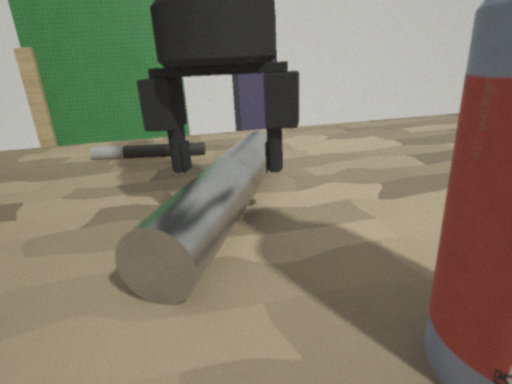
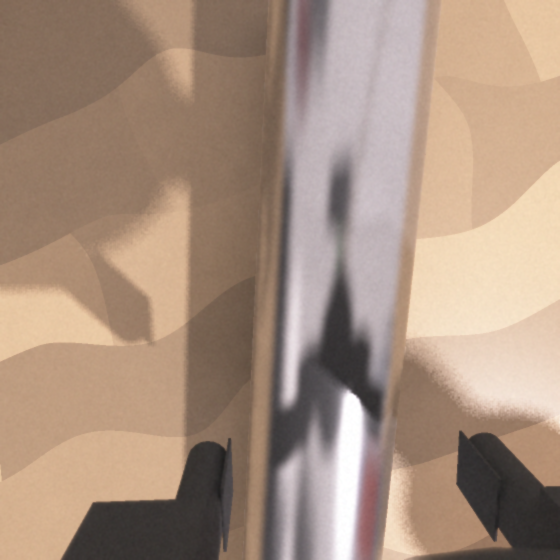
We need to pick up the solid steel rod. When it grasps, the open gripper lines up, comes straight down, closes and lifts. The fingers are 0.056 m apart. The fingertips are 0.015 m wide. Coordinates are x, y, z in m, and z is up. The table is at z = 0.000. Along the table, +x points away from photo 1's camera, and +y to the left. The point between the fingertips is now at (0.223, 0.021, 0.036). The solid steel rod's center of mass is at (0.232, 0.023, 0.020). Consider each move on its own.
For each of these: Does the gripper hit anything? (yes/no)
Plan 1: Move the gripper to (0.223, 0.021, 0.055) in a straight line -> no
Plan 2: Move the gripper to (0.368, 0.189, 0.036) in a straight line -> yes
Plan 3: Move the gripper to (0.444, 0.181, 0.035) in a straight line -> yes
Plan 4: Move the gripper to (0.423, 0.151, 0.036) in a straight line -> yes
